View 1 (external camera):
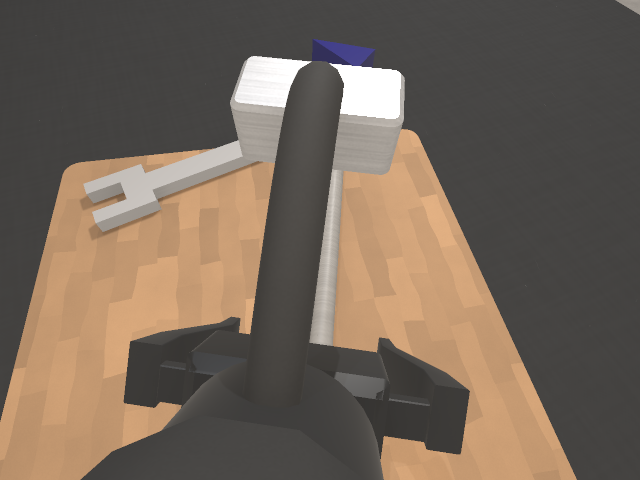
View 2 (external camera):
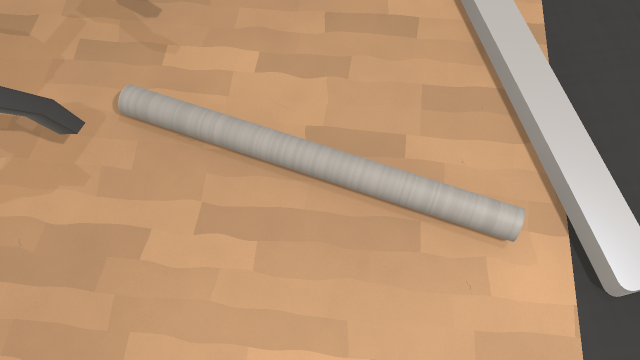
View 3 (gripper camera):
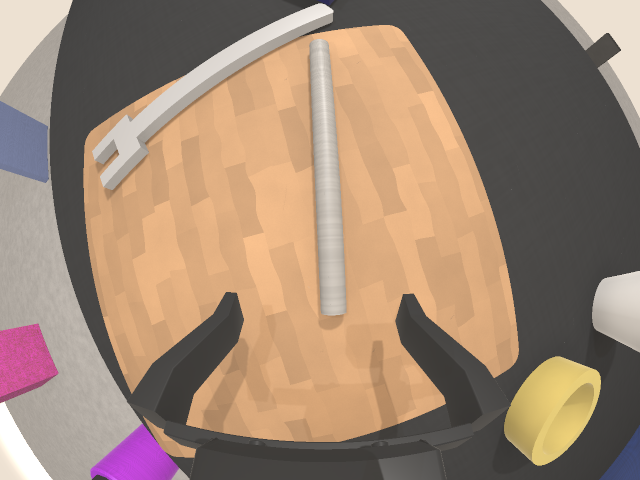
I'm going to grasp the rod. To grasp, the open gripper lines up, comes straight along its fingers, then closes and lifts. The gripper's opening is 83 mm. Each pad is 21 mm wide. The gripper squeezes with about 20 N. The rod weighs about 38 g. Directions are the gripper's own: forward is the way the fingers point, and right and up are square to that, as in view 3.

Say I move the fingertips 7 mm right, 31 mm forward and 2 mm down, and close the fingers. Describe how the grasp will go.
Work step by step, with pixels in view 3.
Open fingertips: (264, 274) and (398, 275)
Their height above the table: 12 mm
Way in: clear.
The fingers overlap it by 12 mm from their tips.
Width at the pads: 15 mm
Once gripped, the pads press on it about 5° from head-on.
Weight: about 38 g
Center of mass: (325, 153)
The pads can hold that.
Answer: It's held firmly, and lifts cleanly.
